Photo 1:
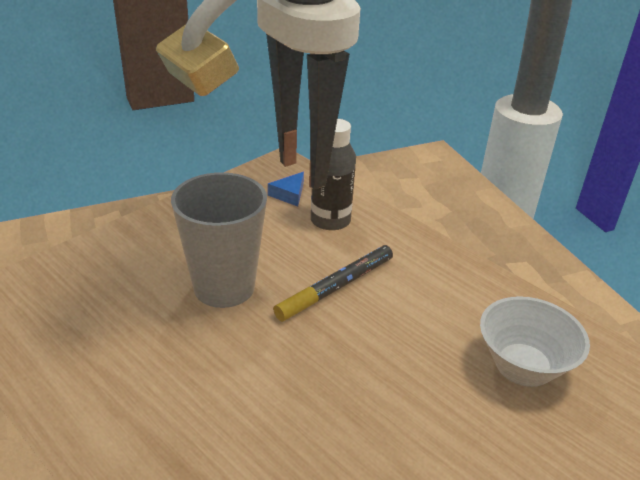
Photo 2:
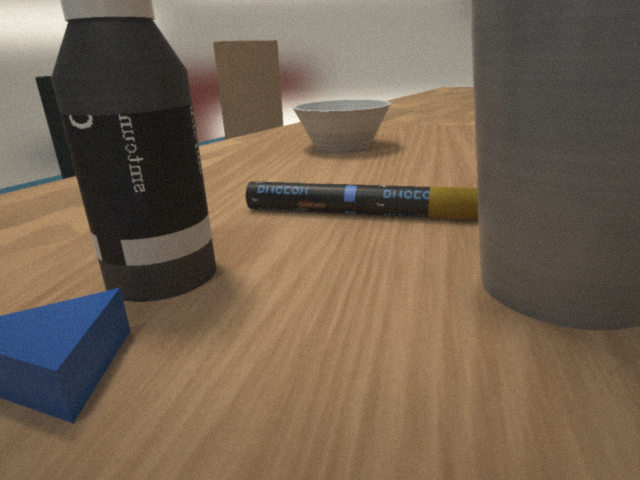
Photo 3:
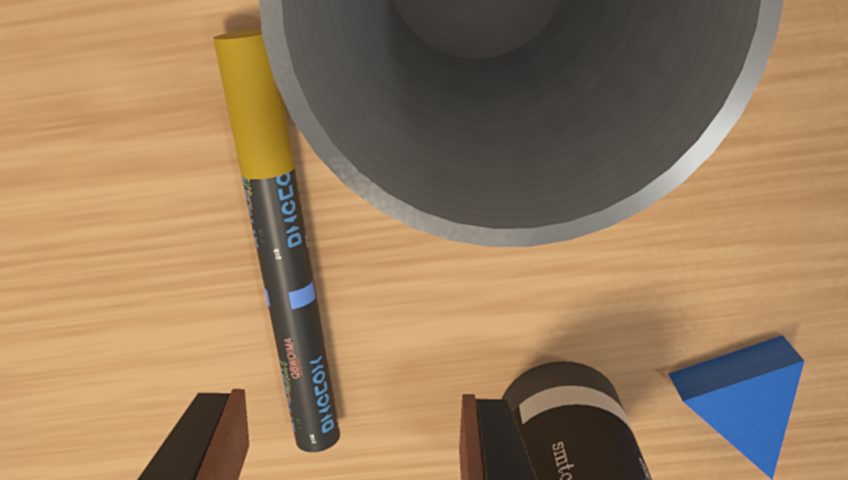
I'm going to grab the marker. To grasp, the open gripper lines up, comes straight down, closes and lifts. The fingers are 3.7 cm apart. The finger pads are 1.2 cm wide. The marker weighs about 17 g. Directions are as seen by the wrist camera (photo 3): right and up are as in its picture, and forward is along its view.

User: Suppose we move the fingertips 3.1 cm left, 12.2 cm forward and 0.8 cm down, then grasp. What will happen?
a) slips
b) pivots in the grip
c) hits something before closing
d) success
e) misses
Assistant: d

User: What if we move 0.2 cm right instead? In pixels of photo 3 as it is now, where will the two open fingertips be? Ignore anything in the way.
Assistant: (261, 416) and (473, 421)

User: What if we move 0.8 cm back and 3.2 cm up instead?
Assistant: (236, 230) and (462, 236)
